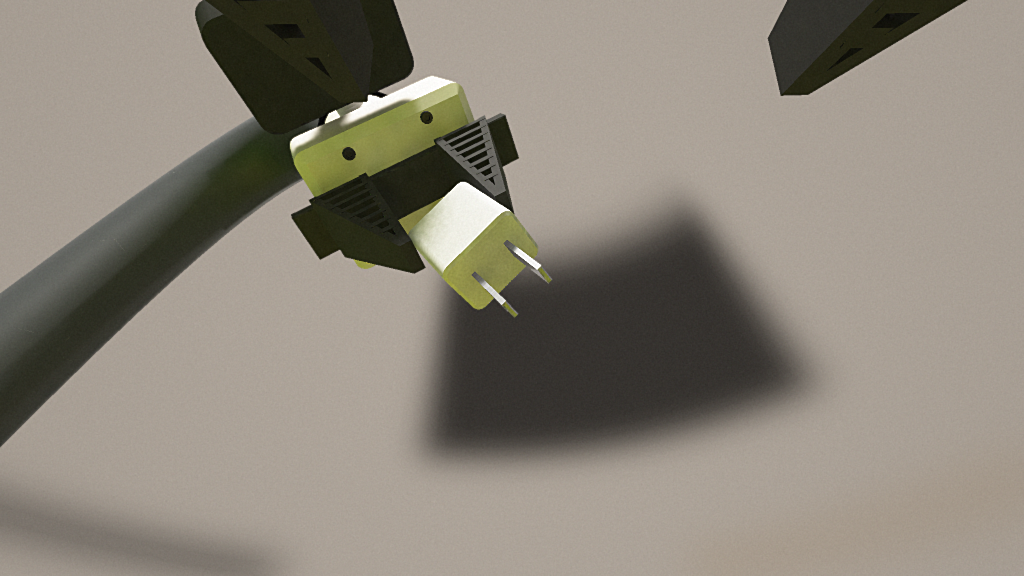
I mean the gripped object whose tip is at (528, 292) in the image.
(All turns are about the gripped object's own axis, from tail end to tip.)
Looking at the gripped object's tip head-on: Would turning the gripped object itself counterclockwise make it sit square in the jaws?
no
